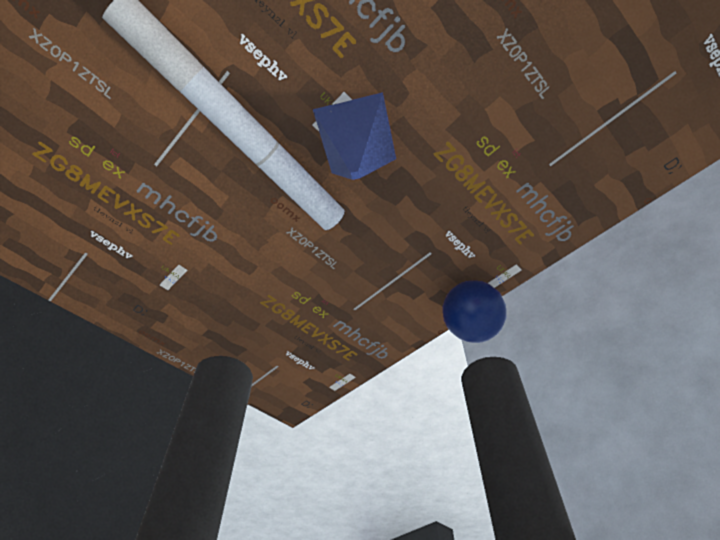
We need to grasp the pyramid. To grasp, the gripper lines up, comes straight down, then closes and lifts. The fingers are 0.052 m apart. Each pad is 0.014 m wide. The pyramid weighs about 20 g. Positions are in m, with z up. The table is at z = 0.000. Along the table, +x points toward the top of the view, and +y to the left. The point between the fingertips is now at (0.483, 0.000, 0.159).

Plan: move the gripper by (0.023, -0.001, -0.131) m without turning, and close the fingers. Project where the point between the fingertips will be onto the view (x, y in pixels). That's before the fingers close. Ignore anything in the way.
(359, 105)

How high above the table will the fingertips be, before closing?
0.028 m

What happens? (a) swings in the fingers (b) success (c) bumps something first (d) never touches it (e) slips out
d
